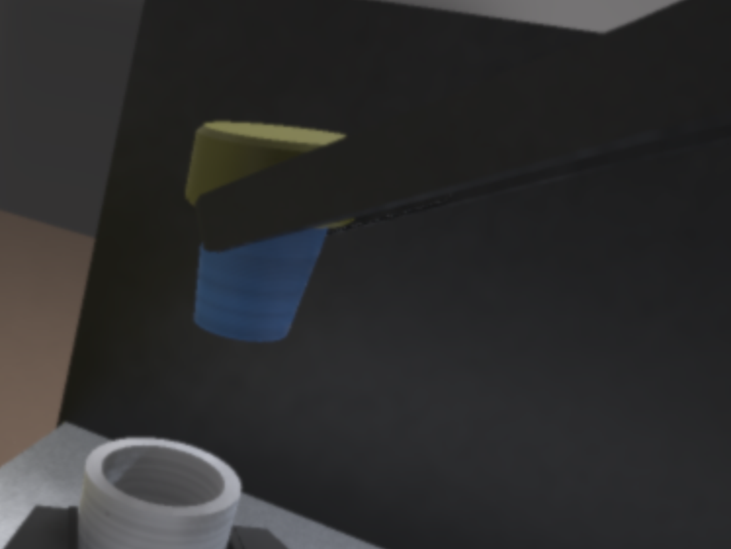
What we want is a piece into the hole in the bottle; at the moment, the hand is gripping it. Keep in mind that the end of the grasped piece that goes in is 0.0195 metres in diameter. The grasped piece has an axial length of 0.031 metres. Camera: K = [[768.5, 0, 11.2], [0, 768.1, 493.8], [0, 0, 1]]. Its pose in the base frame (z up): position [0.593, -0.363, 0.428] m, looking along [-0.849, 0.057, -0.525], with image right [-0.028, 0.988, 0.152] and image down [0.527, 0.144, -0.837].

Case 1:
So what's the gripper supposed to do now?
Shift the piece 7.3 mm left and 25.1 mm closer to the camera. Then guide it straight in.

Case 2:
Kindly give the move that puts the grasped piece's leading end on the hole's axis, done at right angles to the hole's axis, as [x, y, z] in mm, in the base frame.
[22.2, -13.7, -0.8]

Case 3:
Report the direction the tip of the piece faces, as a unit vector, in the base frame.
[0.01, 0.08, -1.00]

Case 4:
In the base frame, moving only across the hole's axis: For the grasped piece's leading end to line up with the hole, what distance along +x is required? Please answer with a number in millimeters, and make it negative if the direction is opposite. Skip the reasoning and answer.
22.2

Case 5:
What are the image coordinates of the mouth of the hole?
(162, 473)

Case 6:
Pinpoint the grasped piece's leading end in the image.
(240, 325)

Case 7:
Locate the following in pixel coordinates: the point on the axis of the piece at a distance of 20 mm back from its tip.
(268, 207)

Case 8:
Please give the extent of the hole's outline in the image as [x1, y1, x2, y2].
[101, 445, 224, 506]

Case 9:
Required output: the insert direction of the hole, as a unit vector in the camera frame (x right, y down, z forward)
[-0.07, 0.85, 0.52]

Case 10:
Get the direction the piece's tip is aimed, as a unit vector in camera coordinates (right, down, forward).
[-0.07, 0.85, 0.52]

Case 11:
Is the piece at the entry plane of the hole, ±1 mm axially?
No

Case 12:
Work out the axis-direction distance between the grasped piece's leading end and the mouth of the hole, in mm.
19.1

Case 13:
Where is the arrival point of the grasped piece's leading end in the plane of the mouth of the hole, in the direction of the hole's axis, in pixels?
(217, 421)

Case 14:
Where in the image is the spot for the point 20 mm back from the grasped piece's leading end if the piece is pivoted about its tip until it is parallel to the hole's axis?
(268, 207)

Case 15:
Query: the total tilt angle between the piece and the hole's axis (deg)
0

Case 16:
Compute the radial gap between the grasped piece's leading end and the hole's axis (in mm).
26.1
